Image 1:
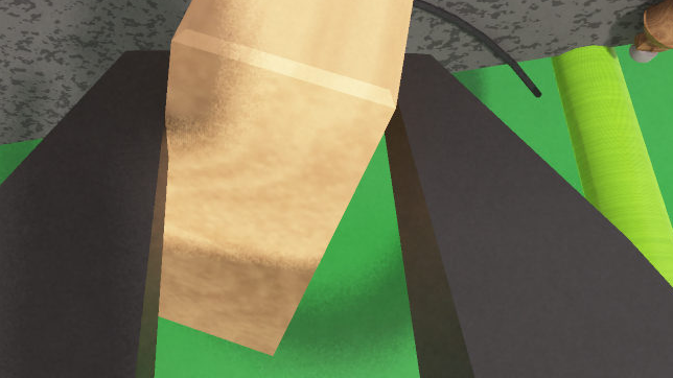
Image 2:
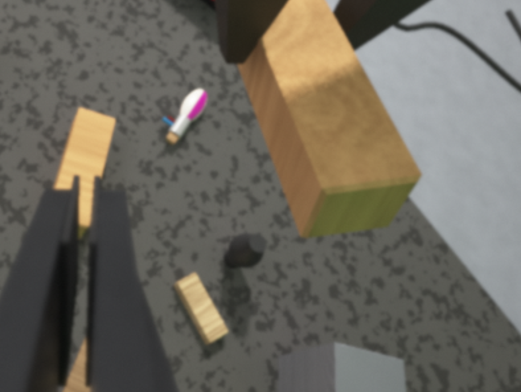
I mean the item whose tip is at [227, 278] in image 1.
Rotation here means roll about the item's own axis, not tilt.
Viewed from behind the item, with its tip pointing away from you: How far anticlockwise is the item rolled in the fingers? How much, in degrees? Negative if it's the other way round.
-16
